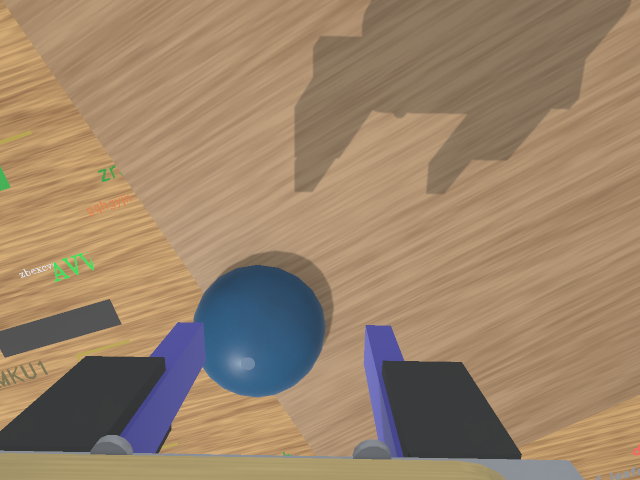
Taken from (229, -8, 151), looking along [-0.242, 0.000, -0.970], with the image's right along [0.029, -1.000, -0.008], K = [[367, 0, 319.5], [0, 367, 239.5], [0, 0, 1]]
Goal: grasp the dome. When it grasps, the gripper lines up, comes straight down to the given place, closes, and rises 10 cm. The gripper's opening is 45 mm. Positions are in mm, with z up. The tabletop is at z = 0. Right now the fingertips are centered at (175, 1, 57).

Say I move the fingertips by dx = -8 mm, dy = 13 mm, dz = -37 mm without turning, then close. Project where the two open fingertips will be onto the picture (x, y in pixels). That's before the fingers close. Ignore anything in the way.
(201, 310) and (317, 311)

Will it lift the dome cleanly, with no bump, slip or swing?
No
